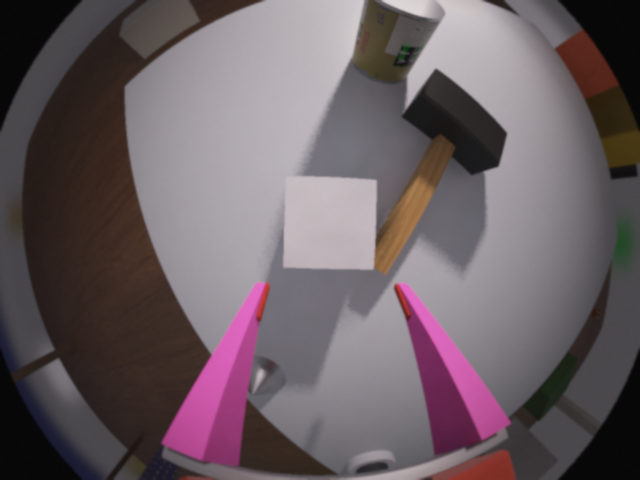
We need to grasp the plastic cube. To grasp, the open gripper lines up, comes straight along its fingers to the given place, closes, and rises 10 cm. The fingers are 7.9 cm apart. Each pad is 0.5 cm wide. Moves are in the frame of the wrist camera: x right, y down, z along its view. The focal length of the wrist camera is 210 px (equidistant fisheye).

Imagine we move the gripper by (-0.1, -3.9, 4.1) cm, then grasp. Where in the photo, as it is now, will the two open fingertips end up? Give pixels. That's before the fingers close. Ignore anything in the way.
(279, 226) and (376, 227)

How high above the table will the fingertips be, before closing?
3.3 cm

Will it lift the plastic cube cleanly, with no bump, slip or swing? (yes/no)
yes
